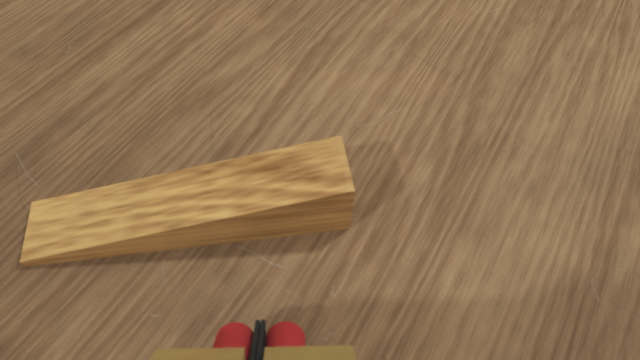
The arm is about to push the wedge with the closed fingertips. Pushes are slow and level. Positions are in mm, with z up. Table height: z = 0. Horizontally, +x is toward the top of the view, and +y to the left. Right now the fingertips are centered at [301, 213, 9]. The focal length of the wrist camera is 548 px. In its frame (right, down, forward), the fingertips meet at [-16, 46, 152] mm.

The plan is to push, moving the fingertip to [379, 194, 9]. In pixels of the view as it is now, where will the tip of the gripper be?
[326, 139]

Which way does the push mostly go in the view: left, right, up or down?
up

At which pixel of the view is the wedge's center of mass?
[229, 201]

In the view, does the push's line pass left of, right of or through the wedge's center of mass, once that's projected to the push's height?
Right of it

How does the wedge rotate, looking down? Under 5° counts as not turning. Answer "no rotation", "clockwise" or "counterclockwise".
counterclockwise

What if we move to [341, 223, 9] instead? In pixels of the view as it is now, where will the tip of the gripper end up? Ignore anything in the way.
[237, 226]
